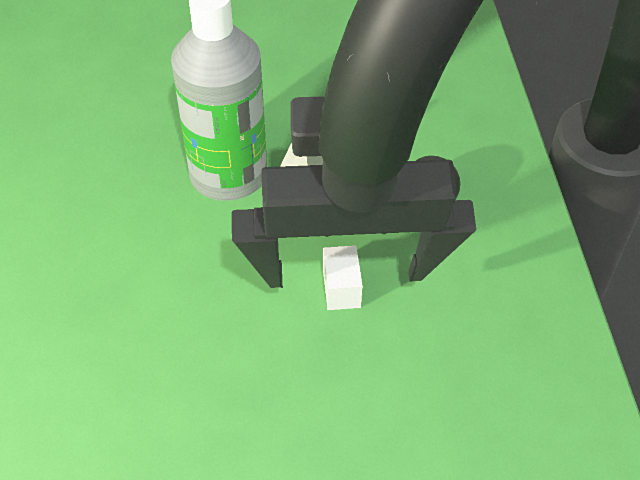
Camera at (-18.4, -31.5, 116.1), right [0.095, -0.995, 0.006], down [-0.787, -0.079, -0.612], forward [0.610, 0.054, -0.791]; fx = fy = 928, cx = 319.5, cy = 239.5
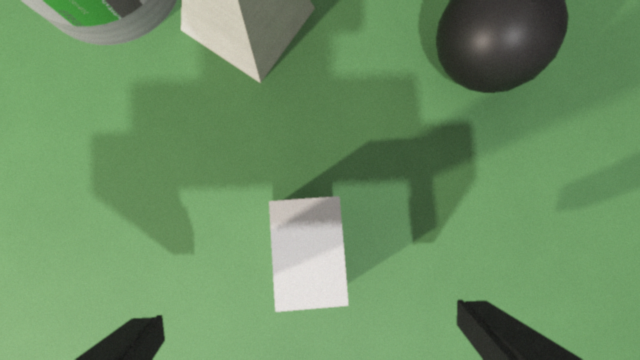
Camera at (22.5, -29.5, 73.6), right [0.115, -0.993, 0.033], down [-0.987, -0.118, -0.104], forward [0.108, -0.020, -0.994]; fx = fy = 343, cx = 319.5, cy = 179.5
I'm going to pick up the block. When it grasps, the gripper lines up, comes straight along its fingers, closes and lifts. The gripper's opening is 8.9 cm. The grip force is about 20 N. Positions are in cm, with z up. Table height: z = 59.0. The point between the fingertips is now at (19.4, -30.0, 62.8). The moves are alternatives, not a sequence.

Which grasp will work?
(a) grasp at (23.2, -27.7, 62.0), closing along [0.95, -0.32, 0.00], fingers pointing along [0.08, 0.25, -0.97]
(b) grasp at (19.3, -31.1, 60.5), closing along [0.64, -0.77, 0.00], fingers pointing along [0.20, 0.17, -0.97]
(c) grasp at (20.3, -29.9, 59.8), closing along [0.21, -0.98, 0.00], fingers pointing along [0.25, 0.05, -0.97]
(c)

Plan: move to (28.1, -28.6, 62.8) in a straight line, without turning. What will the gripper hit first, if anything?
Nothing

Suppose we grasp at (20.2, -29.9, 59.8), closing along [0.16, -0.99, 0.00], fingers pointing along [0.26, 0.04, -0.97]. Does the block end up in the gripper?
Yes.
